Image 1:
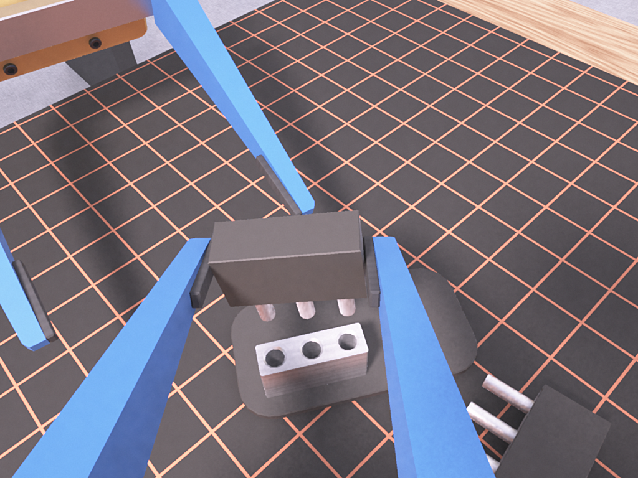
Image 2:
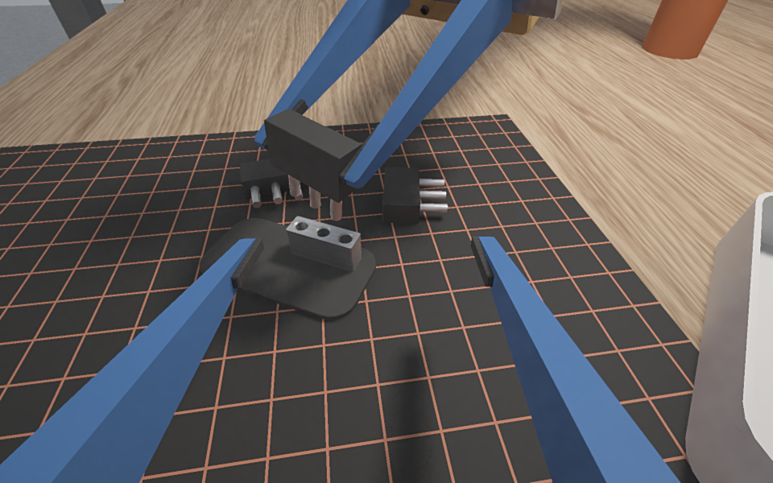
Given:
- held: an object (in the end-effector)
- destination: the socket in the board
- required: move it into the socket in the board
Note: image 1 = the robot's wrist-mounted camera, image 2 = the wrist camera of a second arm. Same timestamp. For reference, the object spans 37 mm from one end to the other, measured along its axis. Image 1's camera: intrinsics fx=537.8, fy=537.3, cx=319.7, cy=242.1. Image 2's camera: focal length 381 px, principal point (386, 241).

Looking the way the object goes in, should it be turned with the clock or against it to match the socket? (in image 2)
Against it

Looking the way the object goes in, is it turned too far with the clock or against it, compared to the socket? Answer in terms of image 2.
With it

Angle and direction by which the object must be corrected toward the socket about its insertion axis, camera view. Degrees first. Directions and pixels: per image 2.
13° counterclockwise

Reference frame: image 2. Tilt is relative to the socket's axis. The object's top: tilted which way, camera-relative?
Toward the camera.

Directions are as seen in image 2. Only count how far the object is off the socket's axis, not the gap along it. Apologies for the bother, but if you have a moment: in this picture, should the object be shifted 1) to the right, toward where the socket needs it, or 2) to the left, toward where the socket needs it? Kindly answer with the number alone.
1

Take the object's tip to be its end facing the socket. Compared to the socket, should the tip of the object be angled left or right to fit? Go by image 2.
Right.

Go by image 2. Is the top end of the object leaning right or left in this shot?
Right.

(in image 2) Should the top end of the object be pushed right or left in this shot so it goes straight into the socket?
Left.

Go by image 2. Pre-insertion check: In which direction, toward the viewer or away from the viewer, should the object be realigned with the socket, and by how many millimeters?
Away from the viewer, 2 mm

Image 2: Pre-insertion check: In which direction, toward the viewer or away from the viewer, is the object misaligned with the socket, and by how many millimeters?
Toward the viewer, 2 mm
